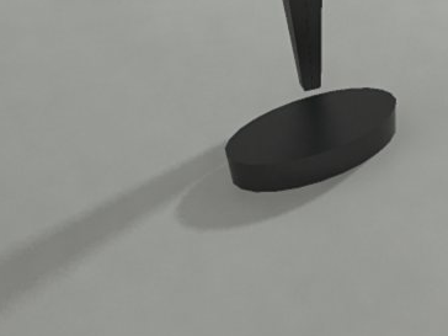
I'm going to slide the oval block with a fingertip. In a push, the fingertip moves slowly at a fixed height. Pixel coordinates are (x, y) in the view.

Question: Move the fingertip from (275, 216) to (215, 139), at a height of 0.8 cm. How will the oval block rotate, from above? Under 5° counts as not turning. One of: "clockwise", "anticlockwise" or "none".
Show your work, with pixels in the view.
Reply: In the view, it goes mostly up.
The center of mass is at (316, 135).
The push's line passes left of the center of mass.
Pushing up, left of the center of mass, turns it clockwise.
Answer: clockwise
